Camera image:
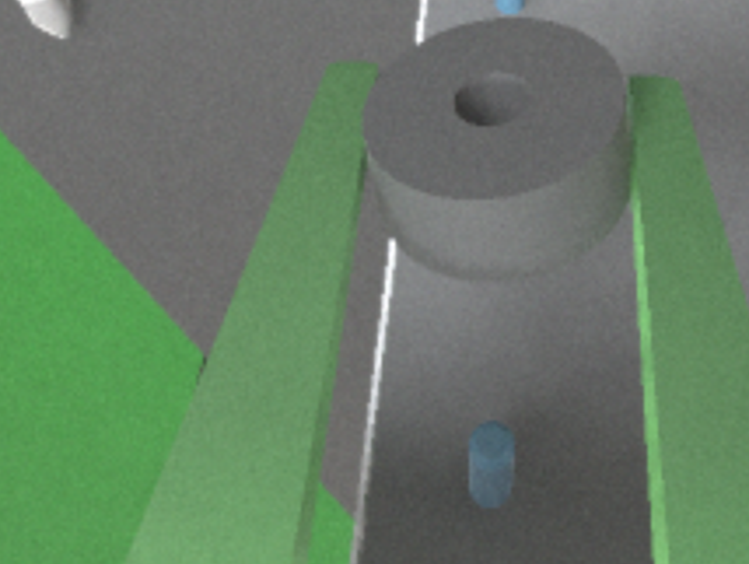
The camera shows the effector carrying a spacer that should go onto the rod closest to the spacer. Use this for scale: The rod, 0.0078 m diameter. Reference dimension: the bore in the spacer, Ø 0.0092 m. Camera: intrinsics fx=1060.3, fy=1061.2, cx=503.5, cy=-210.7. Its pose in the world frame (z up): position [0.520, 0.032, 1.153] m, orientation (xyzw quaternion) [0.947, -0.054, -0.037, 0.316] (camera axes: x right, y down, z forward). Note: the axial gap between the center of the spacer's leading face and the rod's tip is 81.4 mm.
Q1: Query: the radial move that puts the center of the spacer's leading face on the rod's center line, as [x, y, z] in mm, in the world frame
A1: [0.1, 0.0, -2.8]
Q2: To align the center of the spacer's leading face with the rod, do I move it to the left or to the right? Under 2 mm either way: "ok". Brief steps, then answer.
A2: Leading end at (506, 177), rod at (492, 442)
Gap along the axis ≈ 81.4 mm
Pushed straight on, it lands at (491, 460)
Its miss has a component of 0.2 px to the left
Scale that way ≈ 5.98 px/mm
Offset = 0.2 / 5.98 = 0.0 mm
Answer: ok
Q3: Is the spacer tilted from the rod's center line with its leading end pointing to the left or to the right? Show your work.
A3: Leading end at (506, 177)
10 mm back along its center line: (495, 112)
If it were straight, that would be at (508, 127)
The difference has a component of 14.4 px to the left
At about 8.68 px/mm, that's 14.4 / 8.68 = 1.7 mm
Its tail end leans asin(1.7 / 10) = 10° that way, so its leading end points to the right
Answer: Right
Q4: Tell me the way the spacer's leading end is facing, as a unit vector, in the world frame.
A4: [0.01, -0.98, 0.22]
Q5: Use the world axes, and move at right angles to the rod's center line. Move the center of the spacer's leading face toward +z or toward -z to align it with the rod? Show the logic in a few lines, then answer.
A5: Move to the right ≈ 0.0 mm, along [0.99, -0.15, 0.01]
Move further from the camera ≈ 2.8 mm, along [0.01, 0.00, -1.00]
z: 0.0 × 0.01 + 2.8 × -1.0 = -2.8 mm
Answer: -z
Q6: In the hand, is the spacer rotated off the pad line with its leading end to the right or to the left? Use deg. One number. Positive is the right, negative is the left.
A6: 9
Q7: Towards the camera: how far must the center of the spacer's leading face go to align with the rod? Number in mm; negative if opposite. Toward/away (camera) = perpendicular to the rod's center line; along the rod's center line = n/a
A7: -2.8
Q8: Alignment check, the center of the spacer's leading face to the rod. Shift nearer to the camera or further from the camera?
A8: Further
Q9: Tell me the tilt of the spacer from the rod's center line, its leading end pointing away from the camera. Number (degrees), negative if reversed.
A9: -13
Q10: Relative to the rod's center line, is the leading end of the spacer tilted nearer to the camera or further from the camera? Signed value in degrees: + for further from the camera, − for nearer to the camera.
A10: -13
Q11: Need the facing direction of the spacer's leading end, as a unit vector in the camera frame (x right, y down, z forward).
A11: [0.13, 0.91, 0.40]
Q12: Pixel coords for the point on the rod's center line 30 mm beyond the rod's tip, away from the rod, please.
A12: (496, 357)
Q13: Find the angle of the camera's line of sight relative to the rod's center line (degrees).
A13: 21
